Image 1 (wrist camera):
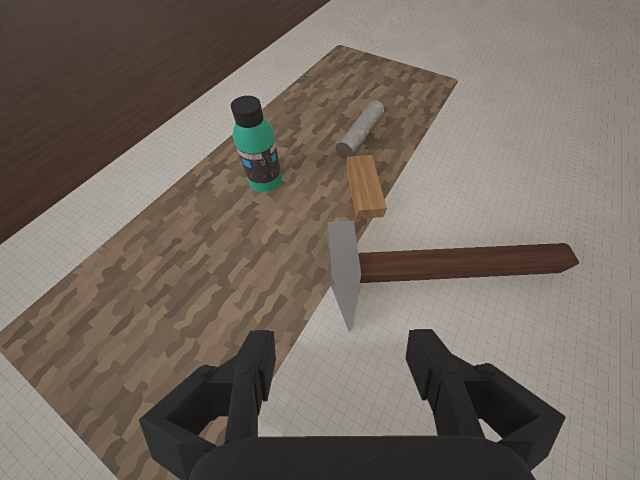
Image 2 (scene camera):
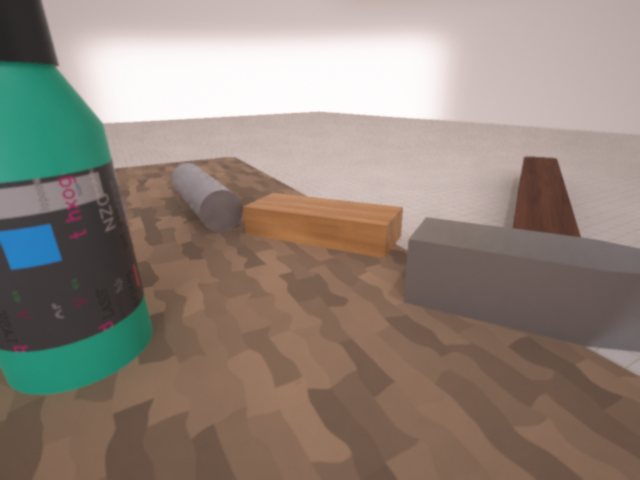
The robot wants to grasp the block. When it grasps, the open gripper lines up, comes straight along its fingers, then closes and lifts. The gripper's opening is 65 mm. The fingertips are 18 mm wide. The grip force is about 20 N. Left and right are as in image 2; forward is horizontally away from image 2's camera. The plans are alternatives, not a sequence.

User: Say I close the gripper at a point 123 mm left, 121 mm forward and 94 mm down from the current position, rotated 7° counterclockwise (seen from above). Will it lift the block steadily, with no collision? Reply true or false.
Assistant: true

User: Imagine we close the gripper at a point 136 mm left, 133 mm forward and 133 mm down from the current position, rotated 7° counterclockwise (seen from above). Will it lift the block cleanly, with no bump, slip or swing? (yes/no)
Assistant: no

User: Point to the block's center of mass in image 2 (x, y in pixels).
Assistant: (321, 221)

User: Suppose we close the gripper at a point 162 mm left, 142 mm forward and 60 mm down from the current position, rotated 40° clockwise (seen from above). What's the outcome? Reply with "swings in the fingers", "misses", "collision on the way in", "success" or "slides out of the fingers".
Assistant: misses

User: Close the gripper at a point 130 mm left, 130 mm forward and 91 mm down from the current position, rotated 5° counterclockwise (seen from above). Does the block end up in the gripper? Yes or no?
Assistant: Yes

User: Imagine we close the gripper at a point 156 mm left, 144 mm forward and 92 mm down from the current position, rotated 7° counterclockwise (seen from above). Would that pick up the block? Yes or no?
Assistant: Yes

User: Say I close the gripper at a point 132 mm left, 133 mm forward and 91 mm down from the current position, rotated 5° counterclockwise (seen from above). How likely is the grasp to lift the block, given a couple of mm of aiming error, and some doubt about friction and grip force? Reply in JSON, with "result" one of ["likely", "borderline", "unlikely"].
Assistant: {"result": "likely"}

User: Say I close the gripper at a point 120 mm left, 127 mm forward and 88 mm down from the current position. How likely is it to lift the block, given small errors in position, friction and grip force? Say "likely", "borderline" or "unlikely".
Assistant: borderline

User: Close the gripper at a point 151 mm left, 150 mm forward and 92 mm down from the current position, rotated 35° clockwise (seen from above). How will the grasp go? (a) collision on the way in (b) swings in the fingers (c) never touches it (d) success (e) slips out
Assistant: e

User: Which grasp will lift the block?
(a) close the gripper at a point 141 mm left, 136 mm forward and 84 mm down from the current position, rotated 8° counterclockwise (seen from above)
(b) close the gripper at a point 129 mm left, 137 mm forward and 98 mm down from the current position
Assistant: (b)
